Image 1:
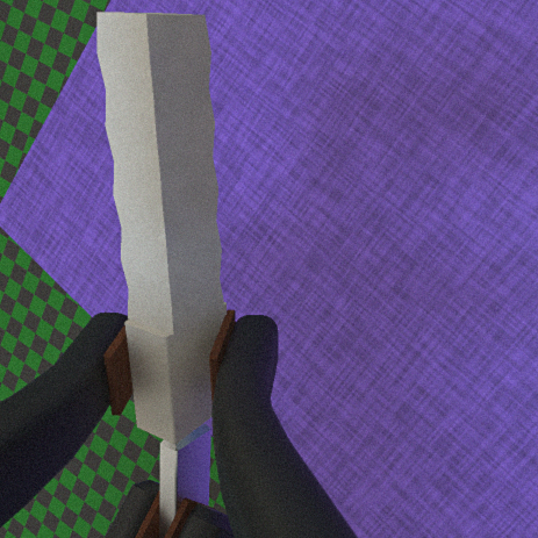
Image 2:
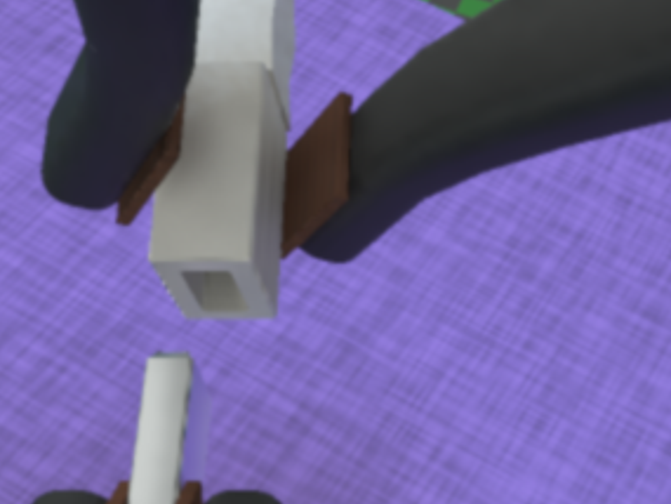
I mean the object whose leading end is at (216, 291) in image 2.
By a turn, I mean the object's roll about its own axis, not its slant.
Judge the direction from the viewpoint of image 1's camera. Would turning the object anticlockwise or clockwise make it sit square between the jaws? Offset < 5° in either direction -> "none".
anticlockwise

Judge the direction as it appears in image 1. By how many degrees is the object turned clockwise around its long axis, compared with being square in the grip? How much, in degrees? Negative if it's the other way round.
30.8

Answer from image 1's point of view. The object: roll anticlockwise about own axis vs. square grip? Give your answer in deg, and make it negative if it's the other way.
-30.8
